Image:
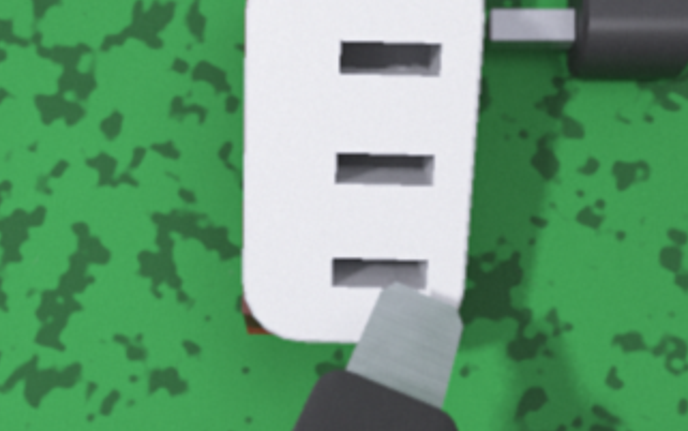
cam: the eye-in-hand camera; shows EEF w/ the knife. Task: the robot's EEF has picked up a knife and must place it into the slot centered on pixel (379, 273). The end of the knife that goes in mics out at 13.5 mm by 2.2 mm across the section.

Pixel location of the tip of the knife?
(424, 297)

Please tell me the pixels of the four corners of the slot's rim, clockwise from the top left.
(331, 256), (428, 259), (426, 290), (330, 287)

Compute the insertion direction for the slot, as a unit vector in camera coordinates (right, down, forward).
[0.04, -0.38, 0.93]

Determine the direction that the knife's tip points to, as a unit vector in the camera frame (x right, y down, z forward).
[0.20, -0.49, 0.85]

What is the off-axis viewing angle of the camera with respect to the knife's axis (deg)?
20 degrees

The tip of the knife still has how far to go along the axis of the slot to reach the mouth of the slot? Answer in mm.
Unclear when looking along the axis: probably 1 to 25 mm. A side view would help.

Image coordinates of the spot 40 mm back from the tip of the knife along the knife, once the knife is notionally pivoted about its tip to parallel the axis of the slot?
(443, 361)

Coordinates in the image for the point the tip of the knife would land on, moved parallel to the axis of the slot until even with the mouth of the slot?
(417, 273)

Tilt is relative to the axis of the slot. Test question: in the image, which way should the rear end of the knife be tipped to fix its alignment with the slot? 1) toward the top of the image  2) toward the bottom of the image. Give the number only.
1

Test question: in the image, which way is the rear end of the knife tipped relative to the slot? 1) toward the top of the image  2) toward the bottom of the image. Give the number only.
2

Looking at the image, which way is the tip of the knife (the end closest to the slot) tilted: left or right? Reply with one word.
right

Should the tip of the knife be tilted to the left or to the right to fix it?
The tip should be tilted to the left.

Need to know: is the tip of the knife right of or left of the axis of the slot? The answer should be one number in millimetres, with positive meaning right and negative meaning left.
6.5

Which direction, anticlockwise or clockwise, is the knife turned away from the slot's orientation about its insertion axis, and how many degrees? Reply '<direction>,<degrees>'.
clockwise,19

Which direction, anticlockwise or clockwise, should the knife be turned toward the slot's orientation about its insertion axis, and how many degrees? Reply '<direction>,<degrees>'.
anticlockwise,19
